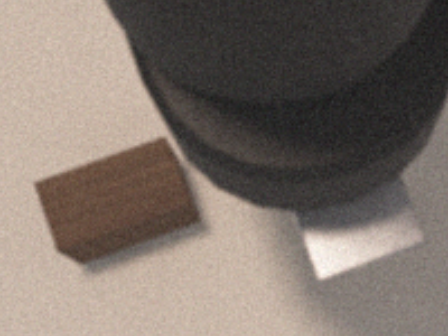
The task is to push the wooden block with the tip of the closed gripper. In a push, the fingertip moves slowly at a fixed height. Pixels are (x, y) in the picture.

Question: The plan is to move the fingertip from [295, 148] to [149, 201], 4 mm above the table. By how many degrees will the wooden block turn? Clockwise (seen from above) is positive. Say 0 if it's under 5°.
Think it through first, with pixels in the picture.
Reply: In the picture, it goes mostly left.
The center of mass is at [121, 202]. Projected to the push's height, it's at [127, 209].
The push's line passes through the center of mass.
Pushing left, through the center of mass, slides it with almost no turn.
Answer: 0
